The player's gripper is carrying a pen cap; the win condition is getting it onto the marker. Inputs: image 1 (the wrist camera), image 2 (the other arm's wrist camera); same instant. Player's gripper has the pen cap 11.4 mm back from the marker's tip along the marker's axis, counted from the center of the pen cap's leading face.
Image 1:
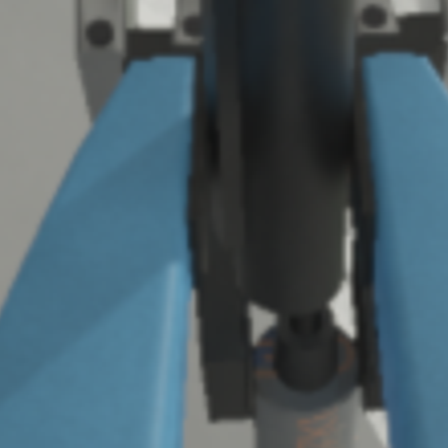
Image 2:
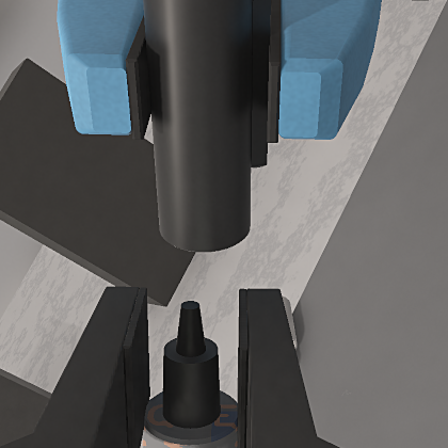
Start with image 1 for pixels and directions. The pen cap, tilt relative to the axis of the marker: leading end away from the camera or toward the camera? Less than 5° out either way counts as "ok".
Toward
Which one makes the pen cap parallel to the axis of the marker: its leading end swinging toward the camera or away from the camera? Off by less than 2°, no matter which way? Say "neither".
Away
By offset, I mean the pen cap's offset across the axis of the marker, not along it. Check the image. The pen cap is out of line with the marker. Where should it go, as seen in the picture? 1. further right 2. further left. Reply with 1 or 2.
1
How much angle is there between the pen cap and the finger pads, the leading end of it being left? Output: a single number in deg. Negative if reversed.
0
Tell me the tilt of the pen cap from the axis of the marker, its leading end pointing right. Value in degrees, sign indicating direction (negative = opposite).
0
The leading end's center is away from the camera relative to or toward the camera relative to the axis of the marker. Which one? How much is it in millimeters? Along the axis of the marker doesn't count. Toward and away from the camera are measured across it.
Toward, 4.2 mm
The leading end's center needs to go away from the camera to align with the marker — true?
Yes
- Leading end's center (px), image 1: (290, 274)
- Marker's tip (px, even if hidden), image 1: (305, 292)
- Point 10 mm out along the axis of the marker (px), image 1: (305, 252)
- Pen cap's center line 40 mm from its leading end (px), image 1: (289, 26)
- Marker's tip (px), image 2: (190, 305)
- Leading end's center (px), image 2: (205, 228)
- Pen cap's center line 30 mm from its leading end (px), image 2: (199, 37)
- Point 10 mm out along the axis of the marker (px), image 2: (189, 246)
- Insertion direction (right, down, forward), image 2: [-0.02, 0.90, 0.45]
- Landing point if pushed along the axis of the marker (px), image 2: (205, 293)
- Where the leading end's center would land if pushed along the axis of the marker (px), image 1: (291, 319)
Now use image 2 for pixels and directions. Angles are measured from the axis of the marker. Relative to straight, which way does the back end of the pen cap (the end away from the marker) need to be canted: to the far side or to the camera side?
Far side
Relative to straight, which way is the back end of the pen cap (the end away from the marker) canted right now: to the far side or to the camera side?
Camera side
